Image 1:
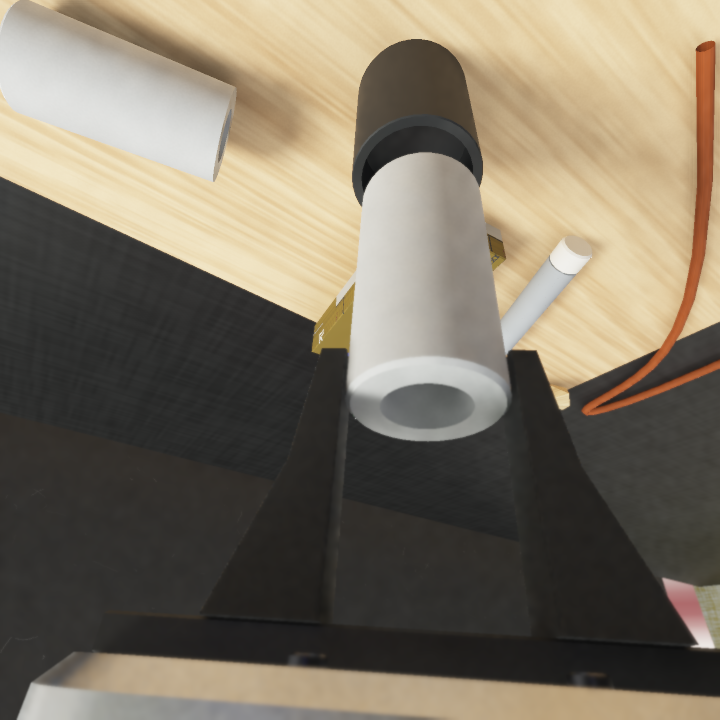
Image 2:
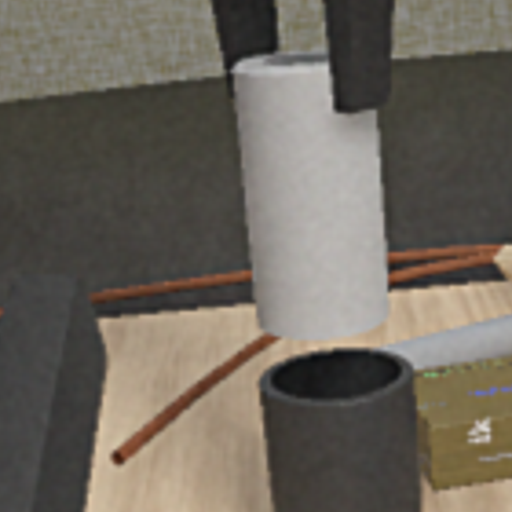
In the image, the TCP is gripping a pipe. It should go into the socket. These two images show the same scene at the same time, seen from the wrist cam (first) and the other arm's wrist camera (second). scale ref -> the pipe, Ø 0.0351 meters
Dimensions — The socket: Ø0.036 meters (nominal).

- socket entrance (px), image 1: (416, 180)
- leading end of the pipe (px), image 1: (420, 207)
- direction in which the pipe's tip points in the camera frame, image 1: [0.06, -0.81, 0.58]
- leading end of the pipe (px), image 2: (323, 316)
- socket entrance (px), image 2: (336, 374)
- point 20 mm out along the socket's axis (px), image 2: (329, 304)
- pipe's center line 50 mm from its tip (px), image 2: (308, 130)
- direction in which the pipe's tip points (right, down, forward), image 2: [0.09, 0.95, 0.32]
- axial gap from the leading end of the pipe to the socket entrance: 17.1 mm
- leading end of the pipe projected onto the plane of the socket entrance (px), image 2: (328, 376)
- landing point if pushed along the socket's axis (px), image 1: (418, 174)
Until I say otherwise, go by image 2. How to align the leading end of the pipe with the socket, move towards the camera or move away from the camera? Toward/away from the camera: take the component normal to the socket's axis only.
away
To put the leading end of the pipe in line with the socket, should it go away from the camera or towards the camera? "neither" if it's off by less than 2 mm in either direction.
neither
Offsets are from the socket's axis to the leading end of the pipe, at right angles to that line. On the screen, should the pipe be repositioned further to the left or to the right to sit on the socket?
It should be repositioned further to the right.
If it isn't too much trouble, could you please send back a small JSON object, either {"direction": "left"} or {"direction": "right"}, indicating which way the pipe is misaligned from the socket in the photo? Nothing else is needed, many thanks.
{"direction": "left"}
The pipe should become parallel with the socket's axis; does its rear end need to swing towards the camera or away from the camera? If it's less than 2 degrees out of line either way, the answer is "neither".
neither
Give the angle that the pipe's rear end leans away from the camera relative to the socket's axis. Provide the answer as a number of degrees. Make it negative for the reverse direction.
-1
